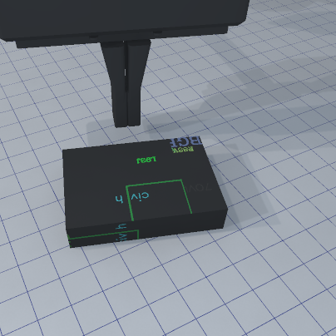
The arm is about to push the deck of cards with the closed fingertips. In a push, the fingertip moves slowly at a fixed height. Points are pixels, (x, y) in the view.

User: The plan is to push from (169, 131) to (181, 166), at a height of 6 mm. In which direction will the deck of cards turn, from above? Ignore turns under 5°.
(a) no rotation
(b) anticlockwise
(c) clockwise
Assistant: c
